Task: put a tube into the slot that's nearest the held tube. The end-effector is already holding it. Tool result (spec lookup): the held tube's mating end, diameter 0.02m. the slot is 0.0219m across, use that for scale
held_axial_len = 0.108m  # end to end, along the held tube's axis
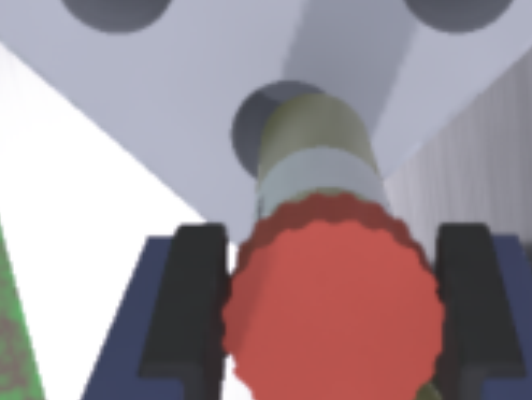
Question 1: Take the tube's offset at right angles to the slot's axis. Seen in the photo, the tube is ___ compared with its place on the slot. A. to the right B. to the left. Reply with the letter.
A

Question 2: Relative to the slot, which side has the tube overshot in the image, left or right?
Right

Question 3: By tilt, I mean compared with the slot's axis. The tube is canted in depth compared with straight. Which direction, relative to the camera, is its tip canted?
Away from the camera
